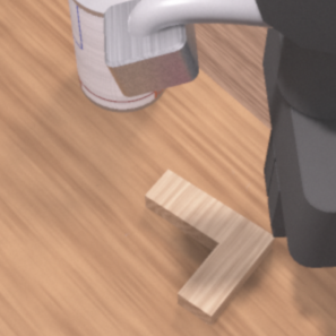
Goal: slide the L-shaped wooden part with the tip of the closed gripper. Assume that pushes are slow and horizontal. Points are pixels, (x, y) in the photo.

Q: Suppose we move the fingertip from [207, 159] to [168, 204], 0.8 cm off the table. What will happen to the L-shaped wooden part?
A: It slides, and turns counterclockwise by about 25° (seen from above).
